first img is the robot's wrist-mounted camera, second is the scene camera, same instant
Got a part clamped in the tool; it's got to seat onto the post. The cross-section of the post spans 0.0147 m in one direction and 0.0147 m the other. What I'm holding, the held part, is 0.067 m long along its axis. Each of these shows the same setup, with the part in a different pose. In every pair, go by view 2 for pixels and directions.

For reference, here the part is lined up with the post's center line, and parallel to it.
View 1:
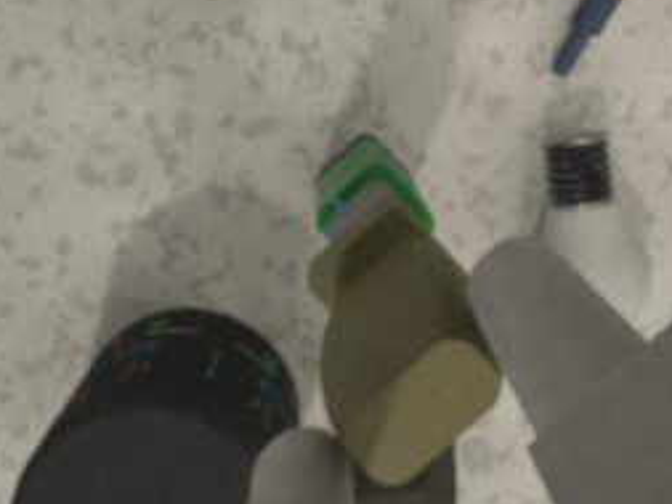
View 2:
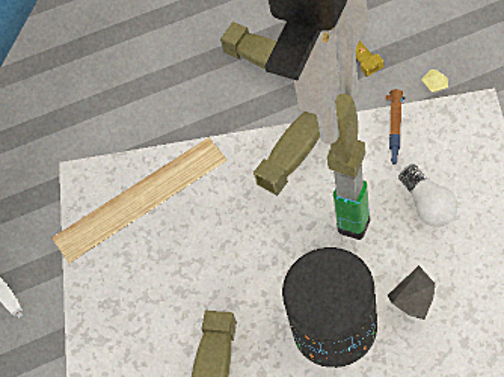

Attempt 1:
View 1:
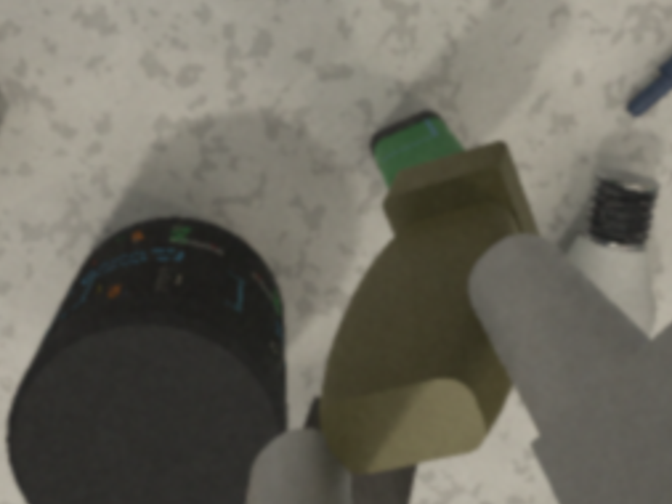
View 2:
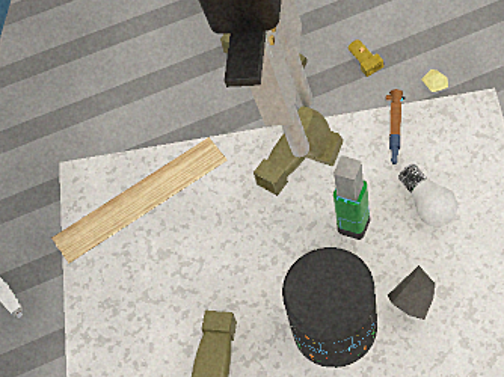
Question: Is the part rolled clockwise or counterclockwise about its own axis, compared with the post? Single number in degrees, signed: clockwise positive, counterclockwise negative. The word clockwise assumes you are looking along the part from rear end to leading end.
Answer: 3
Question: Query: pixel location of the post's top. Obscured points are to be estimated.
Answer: (347, 167)
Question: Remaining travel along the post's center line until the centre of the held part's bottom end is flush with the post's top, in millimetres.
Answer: 13.2 mm

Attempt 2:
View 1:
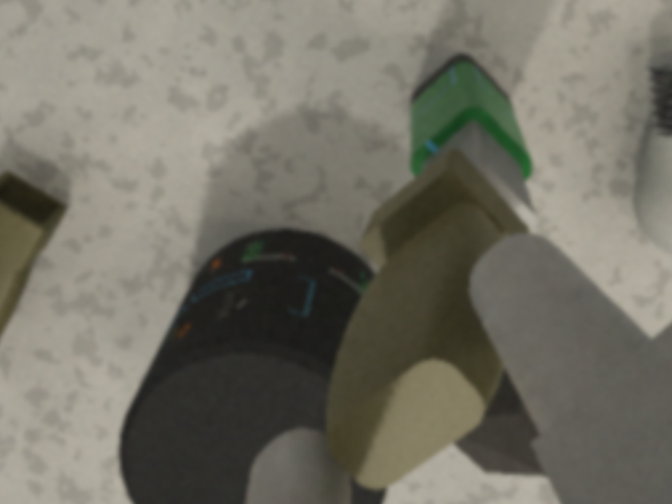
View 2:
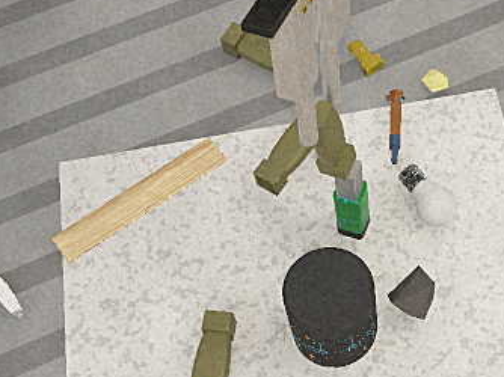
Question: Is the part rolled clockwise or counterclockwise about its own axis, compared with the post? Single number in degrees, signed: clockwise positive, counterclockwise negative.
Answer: 2
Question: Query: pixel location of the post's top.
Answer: (347, 167)
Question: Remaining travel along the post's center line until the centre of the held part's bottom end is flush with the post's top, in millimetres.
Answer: 7.0 mm

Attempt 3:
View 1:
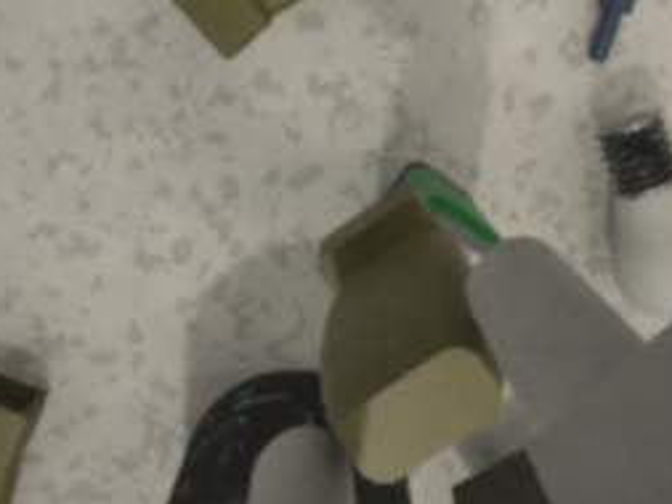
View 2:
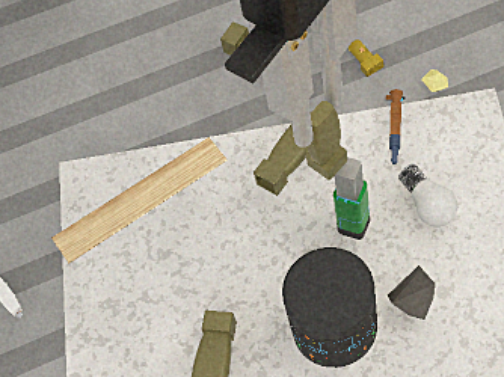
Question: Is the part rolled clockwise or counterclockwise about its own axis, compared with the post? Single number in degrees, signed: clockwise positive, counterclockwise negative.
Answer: 19
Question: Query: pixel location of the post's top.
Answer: (347, 167)
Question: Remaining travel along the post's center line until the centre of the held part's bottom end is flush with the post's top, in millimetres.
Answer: 0.8 mm

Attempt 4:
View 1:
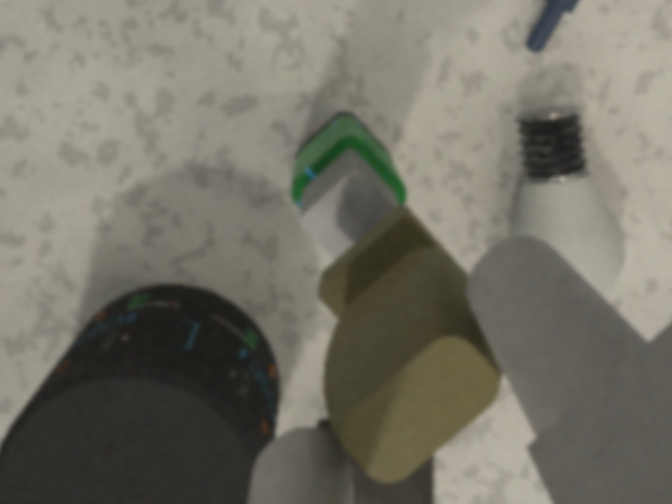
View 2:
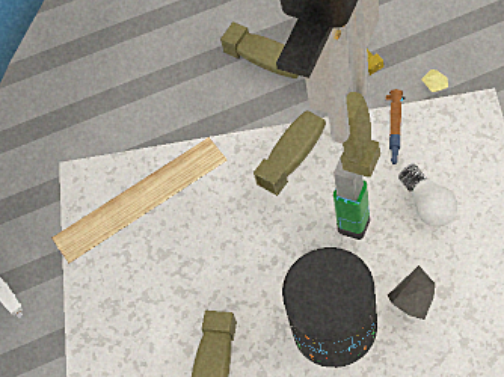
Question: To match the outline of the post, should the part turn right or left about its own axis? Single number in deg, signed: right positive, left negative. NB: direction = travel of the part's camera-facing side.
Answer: 1
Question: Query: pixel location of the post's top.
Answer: (347, 167)
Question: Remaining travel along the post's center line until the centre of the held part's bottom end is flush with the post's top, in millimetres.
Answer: 13.9 mm

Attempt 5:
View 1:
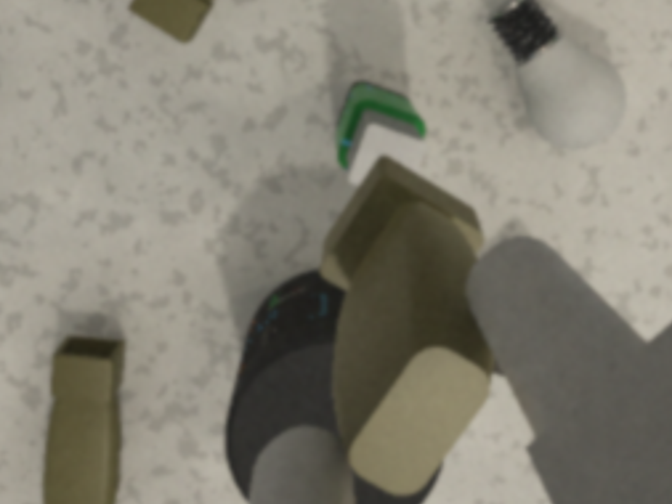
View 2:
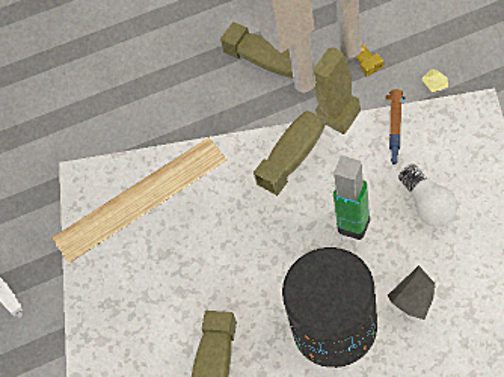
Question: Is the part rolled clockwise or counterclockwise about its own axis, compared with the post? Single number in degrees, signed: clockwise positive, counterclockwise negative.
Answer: 12
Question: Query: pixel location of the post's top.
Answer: (347, 167)
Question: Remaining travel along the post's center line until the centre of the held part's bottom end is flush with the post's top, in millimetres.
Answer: 66.4 mm
